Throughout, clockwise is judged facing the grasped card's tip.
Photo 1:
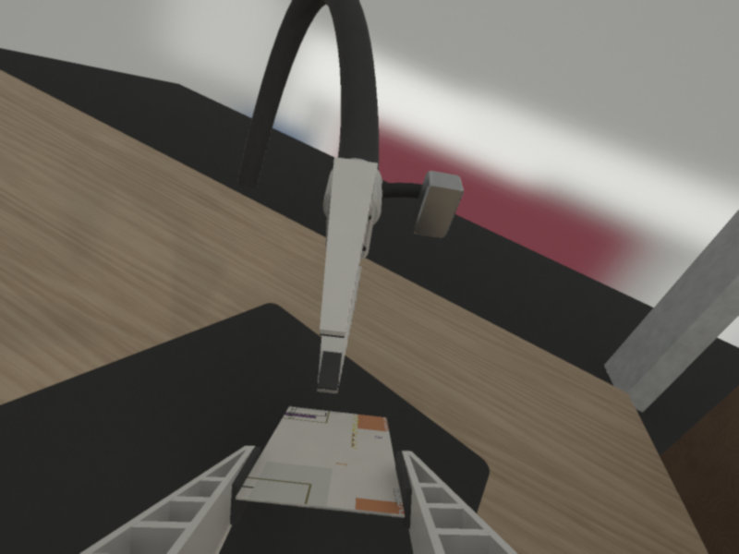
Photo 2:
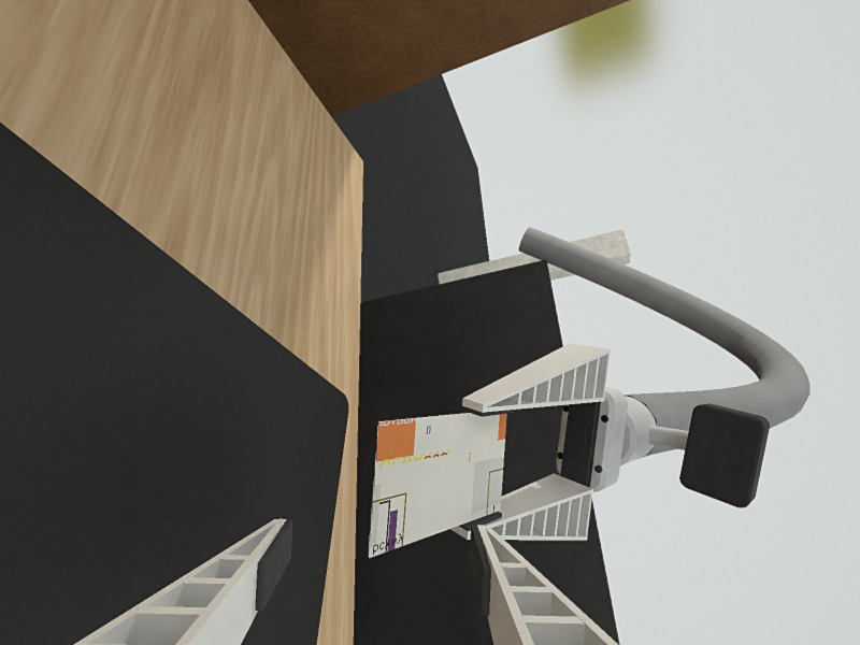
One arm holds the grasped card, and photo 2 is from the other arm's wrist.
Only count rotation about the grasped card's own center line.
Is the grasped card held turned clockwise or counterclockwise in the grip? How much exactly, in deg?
counterclockwise, 4°
